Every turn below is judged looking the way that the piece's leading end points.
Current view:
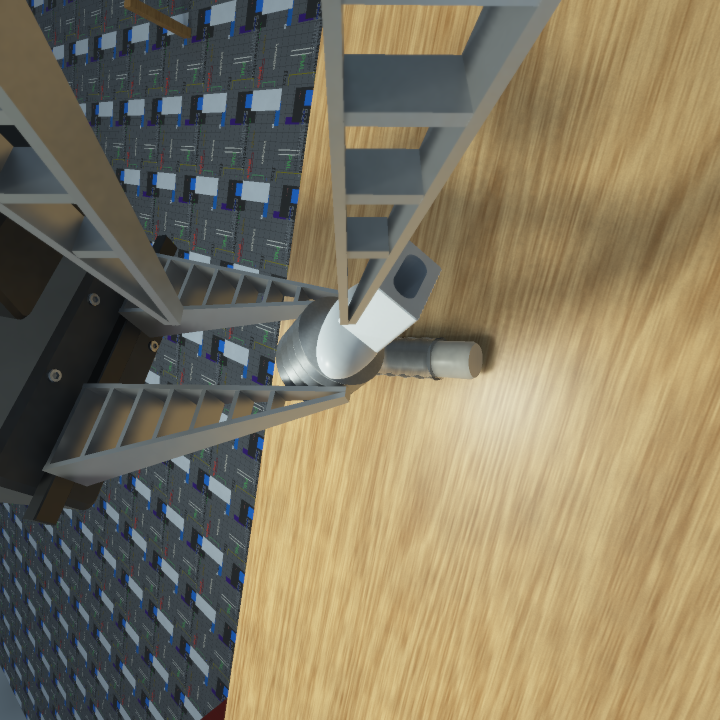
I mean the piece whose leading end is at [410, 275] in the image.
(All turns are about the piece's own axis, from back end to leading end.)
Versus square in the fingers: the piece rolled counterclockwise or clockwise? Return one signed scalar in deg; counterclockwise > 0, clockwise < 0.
19
